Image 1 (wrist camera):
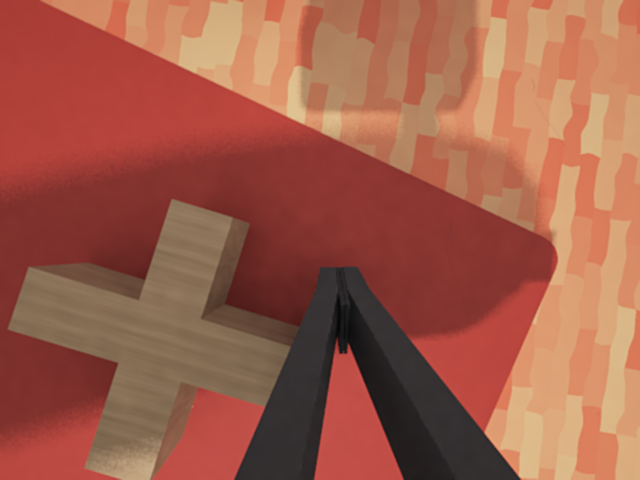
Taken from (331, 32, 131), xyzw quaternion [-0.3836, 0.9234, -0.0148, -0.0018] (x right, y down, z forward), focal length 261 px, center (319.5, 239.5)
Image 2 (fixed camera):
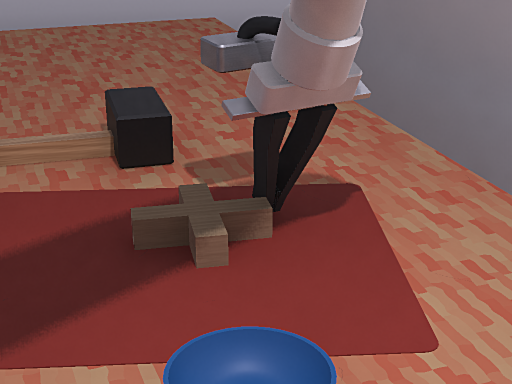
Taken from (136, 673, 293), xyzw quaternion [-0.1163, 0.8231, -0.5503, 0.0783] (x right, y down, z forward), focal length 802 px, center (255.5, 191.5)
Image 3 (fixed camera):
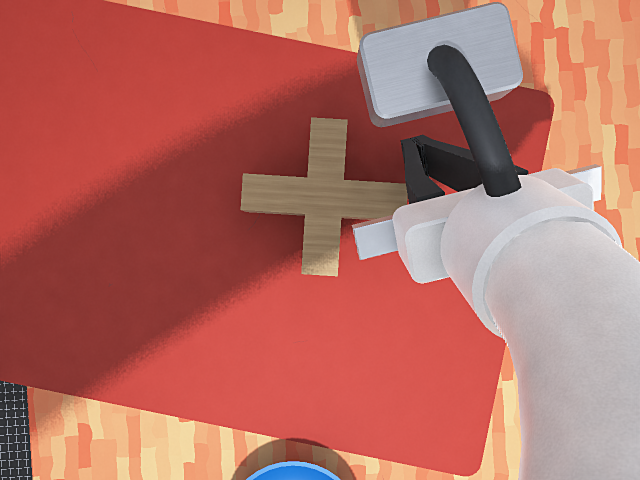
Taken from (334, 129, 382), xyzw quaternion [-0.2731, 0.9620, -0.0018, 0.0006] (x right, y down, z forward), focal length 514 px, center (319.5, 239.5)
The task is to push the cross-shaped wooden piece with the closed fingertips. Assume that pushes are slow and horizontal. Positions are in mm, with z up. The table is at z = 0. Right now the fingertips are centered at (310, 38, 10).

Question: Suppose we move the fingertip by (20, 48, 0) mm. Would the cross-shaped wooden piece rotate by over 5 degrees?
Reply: Yes

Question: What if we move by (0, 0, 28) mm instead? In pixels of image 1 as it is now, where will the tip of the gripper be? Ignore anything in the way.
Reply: (344, 302)

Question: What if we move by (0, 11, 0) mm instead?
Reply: (320, 307)

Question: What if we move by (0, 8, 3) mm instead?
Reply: (326, 302)

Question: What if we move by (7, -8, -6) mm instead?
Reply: (338, 265)
